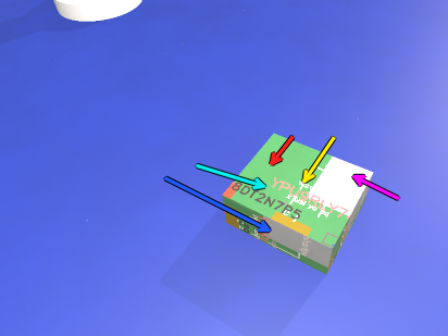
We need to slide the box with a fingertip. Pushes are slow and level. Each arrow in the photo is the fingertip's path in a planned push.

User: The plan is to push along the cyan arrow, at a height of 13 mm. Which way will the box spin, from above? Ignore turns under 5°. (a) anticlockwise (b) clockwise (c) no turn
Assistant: c
